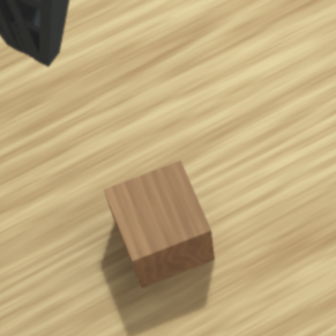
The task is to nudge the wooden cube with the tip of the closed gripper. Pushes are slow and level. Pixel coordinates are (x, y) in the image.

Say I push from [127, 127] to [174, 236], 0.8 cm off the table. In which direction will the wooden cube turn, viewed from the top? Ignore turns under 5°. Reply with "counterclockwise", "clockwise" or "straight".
clockwise
